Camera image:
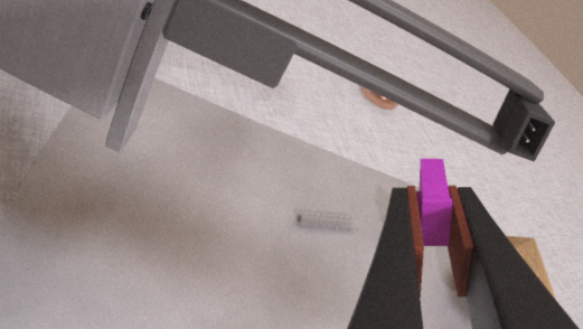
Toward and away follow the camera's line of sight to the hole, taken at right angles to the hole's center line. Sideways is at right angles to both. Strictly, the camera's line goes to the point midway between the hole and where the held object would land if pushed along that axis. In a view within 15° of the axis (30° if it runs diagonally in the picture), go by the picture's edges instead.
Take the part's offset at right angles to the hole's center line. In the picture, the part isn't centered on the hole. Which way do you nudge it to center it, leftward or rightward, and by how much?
Rightward, 32.9 mm
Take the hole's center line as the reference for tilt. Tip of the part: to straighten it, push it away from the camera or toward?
Toward
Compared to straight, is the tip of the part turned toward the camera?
No
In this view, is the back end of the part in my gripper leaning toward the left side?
Yes
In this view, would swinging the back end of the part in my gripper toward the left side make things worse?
Yes
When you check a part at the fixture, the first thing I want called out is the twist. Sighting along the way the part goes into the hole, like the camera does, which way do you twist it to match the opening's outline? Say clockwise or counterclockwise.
clockwise
